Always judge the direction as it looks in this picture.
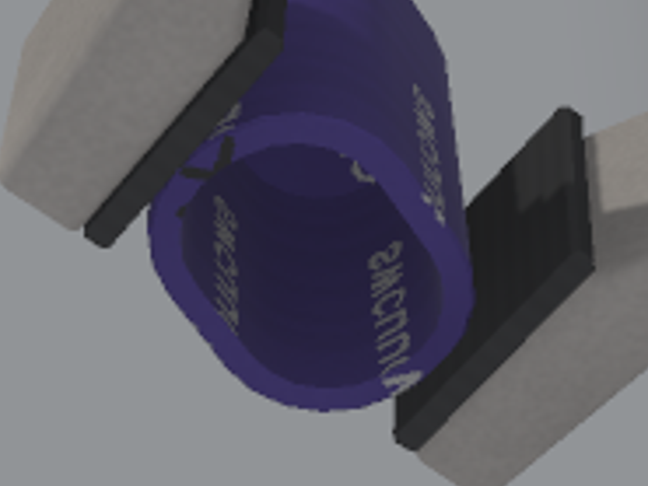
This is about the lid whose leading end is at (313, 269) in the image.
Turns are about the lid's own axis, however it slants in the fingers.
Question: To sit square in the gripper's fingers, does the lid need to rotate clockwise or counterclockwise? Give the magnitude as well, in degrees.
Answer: Counterclockwise, 20 degrees
